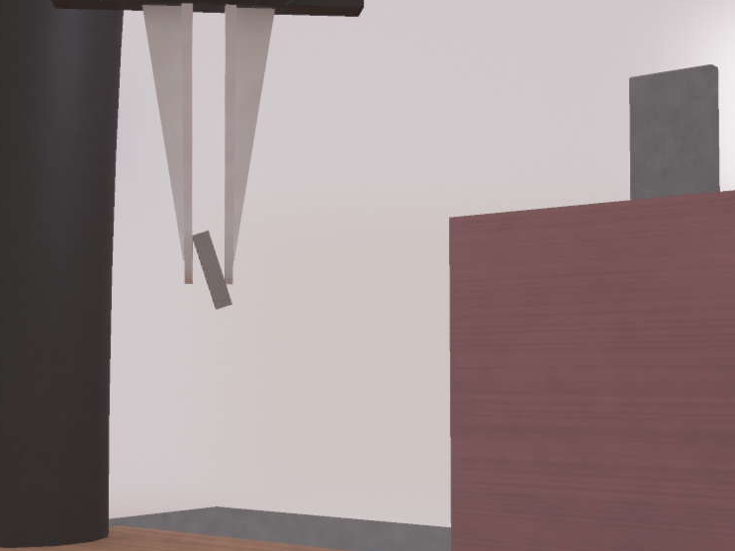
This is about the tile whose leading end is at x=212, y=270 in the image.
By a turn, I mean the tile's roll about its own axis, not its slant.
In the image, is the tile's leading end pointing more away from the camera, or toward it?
Toward
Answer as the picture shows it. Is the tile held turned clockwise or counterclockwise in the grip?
Counterclockwise
